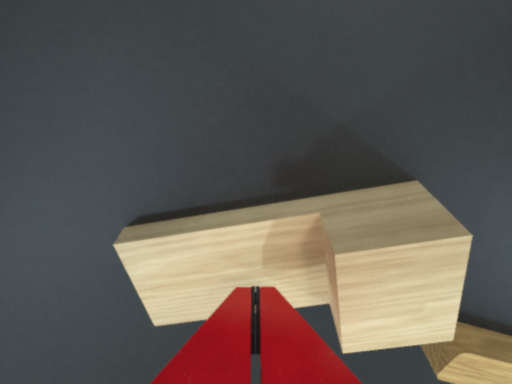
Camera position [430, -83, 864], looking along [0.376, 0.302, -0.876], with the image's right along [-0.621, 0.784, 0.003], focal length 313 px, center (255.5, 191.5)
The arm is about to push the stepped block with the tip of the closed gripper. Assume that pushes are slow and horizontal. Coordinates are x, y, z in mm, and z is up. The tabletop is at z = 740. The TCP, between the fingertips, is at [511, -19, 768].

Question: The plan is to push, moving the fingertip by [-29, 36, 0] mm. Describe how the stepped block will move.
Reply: It slides along with almost no turn.
